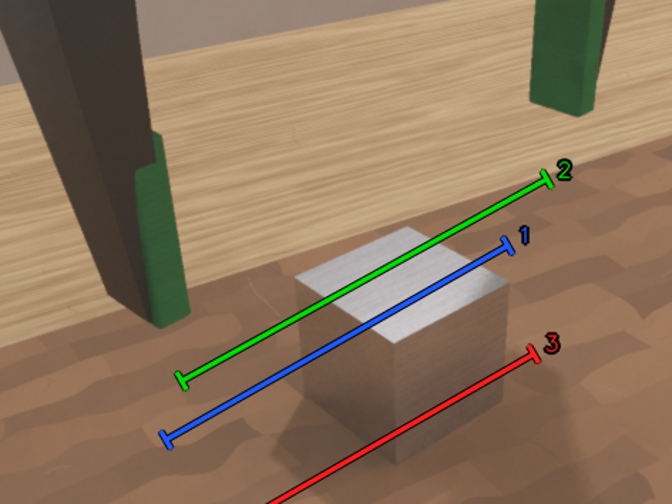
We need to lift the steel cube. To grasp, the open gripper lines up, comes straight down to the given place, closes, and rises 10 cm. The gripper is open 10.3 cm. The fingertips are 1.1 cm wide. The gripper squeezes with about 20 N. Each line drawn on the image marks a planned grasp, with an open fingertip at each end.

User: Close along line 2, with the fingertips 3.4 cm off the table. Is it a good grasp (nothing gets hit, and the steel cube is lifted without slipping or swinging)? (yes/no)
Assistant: no
